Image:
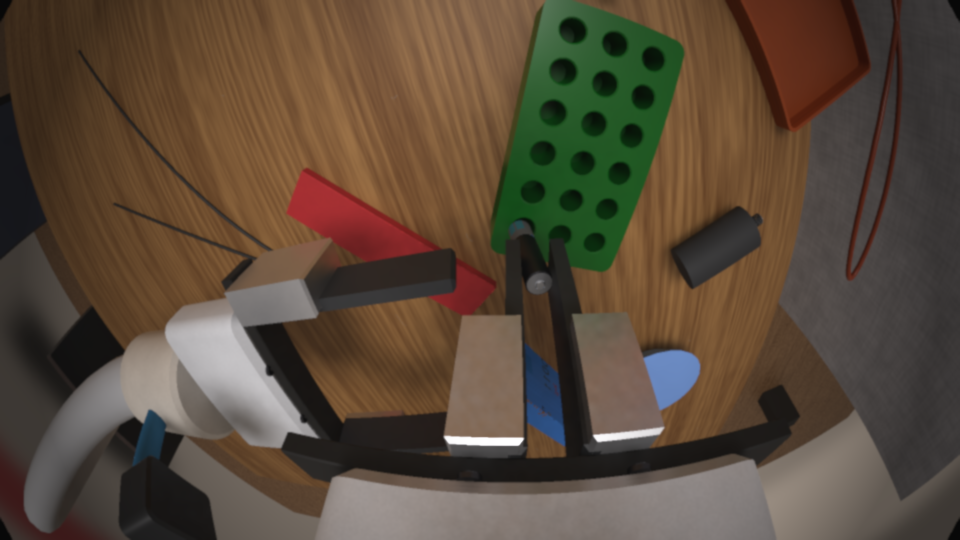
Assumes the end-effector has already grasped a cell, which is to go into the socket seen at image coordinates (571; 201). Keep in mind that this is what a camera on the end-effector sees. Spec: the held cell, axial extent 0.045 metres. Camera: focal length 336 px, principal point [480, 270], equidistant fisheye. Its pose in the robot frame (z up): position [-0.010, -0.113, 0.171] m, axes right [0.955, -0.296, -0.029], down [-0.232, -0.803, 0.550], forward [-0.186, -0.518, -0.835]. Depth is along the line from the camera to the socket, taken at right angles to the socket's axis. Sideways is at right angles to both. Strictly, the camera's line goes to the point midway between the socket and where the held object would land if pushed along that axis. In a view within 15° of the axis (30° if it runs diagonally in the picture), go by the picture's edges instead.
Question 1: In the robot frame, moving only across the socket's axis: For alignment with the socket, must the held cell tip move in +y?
Yes
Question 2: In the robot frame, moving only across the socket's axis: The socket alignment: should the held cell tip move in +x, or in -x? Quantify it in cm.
2.7 cm +x
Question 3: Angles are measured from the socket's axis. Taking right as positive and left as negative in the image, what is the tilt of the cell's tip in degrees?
-5°
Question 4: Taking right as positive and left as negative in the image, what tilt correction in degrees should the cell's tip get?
5°
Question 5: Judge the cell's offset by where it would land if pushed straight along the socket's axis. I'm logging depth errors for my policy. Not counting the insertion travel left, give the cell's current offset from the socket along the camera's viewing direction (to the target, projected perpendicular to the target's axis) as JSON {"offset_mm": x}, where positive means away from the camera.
{"offset_mm": 4}
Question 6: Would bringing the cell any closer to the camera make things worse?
No
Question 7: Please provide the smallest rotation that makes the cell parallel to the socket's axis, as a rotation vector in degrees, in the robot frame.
[-1, -6, 0]
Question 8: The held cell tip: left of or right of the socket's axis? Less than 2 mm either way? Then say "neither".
Left
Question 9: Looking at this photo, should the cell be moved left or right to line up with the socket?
It should be moved right.
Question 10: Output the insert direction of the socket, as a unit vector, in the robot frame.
[0.00, 0.00, -1.00]
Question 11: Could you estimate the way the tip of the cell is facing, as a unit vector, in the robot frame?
[-0.10, 0.02, -1.00]
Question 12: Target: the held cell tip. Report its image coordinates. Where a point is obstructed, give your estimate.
[519, 230]
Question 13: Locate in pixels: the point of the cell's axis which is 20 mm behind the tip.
[527, 251]
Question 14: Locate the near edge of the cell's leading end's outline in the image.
[515, 221]
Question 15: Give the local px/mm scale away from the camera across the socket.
1.9
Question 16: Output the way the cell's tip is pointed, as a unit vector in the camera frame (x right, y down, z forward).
[-0.07, -0.54, 0.84]
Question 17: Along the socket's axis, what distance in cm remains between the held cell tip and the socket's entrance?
0.2 cm
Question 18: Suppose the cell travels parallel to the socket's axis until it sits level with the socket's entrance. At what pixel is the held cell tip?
[518, 228]
